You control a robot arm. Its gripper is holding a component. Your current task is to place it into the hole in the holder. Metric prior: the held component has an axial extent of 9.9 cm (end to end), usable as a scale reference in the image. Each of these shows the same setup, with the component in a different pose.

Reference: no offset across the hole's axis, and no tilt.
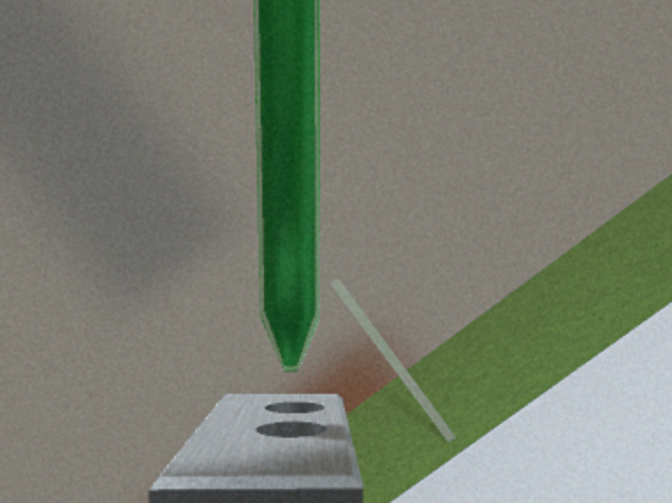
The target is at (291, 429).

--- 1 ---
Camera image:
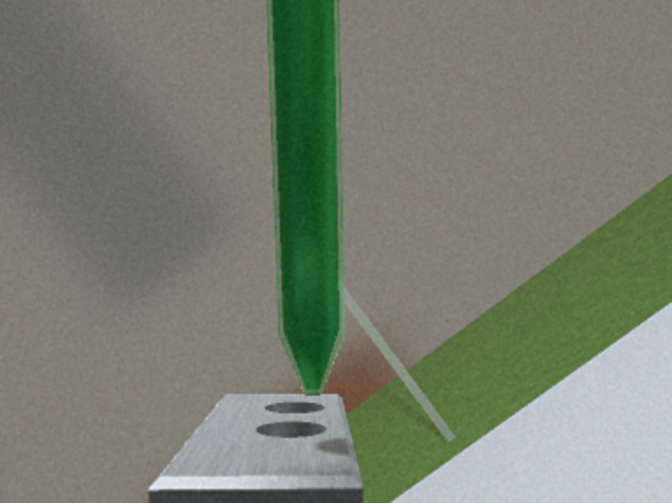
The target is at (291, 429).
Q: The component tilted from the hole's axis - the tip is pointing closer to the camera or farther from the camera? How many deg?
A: 0.3 degrees farther

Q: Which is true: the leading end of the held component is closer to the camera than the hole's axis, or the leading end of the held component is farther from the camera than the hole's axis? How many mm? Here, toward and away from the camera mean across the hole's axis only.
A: 8.4 mm closer
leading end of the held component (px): (313, 394)
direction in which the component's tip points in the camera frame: [0.02, 0.98, 0.20]

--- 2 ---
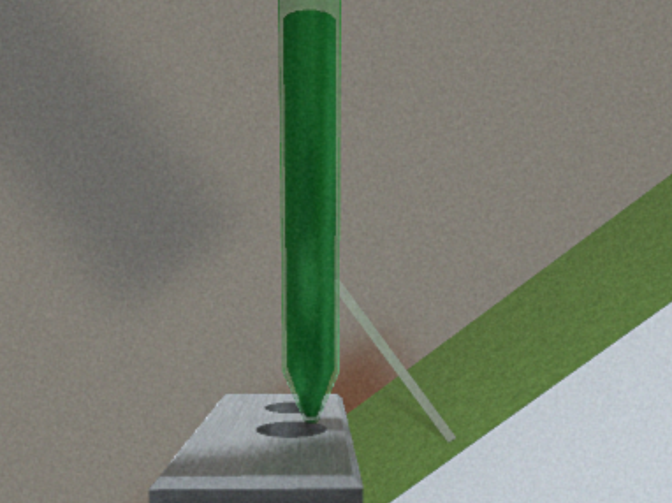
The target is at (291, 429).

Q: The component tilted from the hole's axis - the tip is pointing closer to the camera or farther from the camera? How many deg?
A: 0.3 degrees closer

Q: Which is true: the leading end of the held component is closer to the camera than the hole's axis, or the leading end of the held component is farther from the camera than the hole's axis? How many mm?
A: 4.0 mm farther
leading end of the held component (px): (311, 421)
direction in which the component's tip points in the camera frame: [0.00, 0.98, 0.19]

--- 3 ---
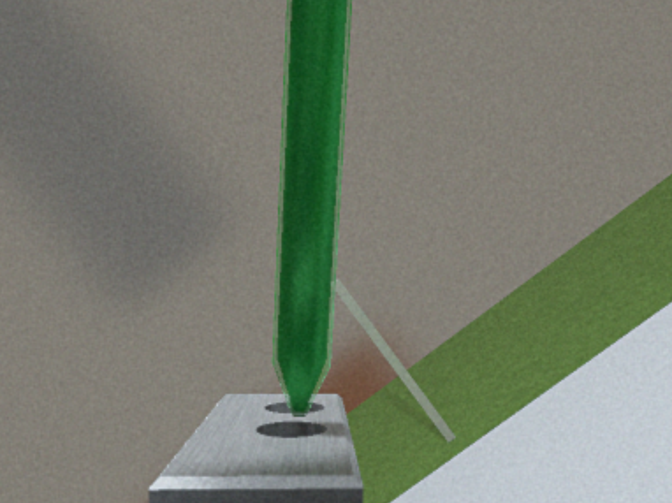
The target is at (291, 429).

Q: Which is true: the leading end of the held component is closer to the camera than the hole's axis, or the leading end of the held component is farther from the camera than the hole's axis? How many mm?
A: 1.1 mm farther
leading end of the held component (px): (298, 415)
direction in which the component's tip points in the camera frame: [-0.06, 0.98, 0.19]

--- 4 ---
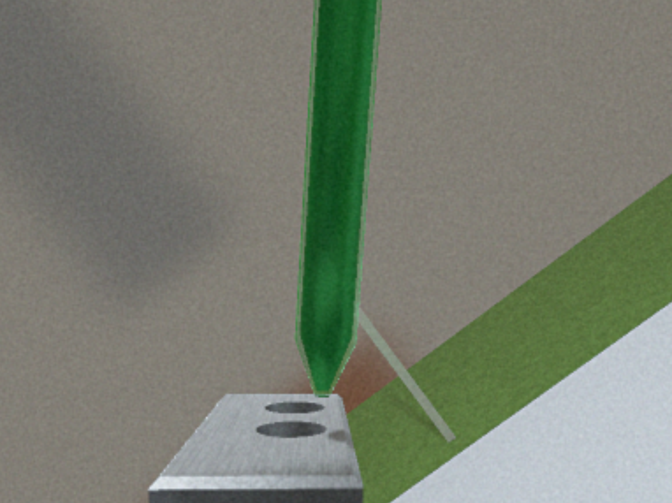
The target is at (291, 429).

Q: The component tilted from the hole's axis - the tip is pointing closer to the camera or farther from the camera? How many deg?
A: 1.1 degrees closer

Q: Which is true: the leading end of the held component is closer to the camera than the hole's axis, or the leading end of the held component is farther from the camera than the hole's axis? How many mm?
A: 3.0 mm closer
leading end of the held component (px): (321, 396)
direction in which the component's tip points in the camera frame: [-0.07, 0.98, 0.17]
